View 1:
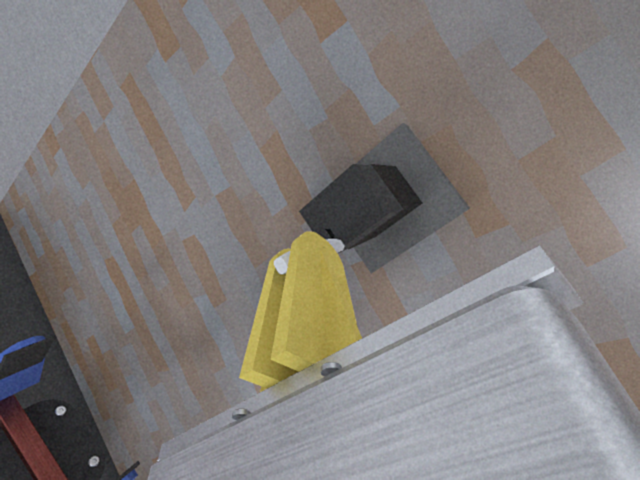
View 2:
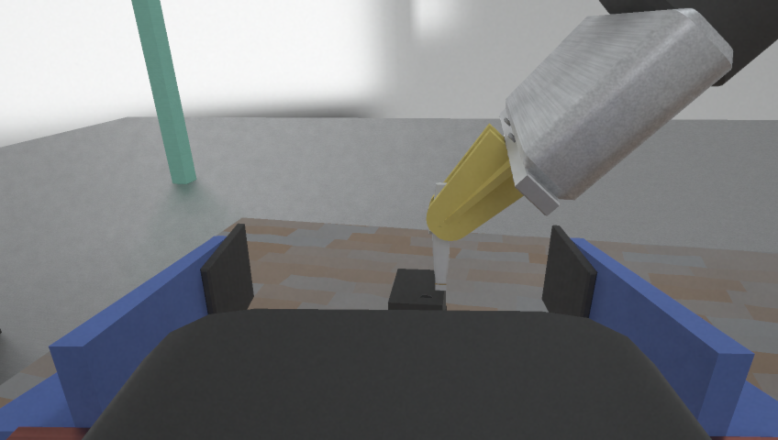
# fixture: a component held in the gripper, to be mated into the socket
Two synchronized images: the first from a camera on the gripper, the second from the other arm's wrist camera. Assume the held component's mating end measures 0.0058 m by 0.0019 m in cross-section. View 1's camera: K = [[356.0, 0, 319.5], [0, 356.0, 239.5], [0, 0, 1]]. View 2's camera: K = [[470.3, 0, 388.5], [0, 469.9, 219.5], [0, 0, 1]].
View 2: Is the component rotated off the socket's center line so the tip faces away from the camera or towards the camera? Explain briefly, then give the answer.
If it were straight, the component would be seen about 59° from end-on
It's seen about 64° from end-on
Its tail end leans 64 - 59 = 5° away from the camera, so its tip points towards the camera
Answer: towards
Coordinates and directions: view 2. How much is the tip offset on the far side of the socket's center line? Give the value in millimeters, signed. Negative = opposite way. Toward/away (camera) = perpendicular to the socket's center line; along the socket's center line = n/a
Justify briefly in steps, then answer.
View 2: tip at [440, 289], socket at [426, 296]
View 1: tip at [341, 244], socket at [330, 233]
Let g be the gap along the axis, d the offset away from view 2's camera, and s the offset to the right in view 2
s ≈ 7.6 mm
In view 2 it looks 3.4 mm out along the axis: 0.85 g + 0.52 d - 0.01 s = 3.4
In view 1 it looks -3.2 mm out along the axis: 0.46 g - 0.82 d - 0.33 s = -3.2
Solving: g = 2.7 mm, d = 2.3 mm
Answer: 2.3
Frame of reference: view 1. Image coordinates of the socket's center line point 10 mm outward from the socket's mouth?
[320, 236]
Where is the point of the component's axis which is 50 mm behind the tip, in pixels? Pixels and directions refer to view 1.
[289, 262]
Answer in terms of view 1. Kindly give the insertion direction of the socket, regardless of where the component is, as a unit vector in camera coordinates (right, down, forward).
[0.46, -0.16, 0.87]
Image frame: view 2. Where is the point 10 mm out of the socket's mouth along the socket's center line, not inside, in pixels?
[425, 279]
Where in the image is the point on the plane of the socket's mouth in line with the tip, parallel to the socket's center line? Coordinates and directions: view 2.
[440, 294]
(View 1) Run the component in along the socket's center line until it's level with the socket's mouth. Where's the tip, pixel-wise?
[343, 243]
